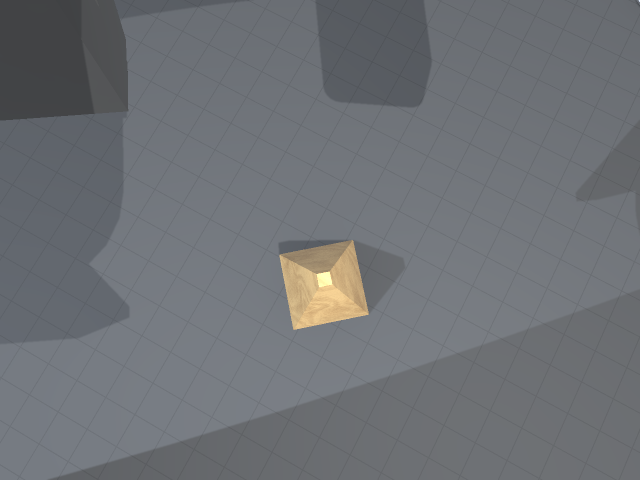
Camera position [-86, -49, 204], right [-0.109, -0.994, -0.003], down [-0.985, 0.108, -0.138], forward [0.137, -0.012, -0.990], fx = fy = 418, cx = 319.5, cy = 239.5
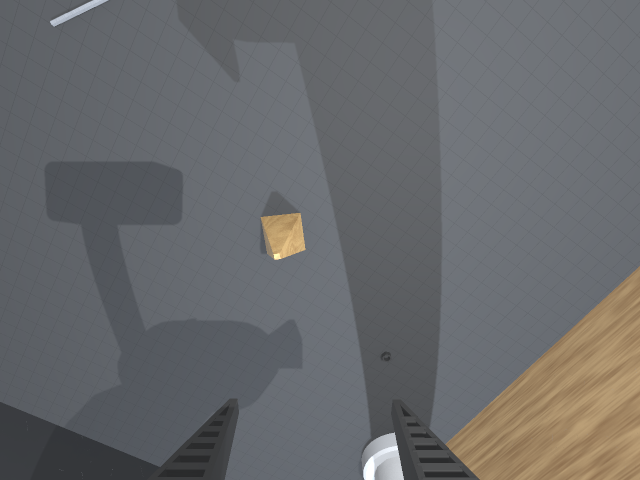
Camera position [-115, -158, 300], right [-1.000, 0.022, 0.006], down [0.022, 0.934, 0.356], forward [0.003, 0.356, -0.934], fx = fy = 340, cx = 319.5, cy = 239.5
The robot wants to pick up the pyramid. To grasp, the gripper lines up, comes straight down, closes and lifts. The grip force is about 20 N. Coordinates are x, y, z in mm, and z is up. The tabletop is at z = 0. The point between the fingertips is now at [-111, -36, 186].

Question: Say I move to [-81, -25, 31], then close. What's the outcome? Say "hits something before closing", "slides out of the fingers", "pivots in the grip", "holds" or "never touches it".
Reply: never touches it
